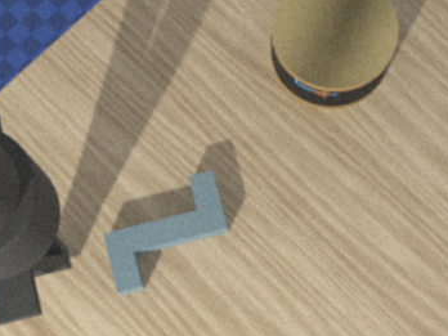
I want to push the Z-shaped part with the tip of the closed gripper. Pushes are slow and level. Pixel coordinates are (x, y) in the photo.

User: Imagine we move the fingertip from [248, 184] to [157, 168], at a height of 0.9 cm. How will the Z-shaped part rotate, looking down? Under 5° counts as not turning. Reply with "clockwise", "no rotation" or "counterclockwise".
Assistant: counterclockwise
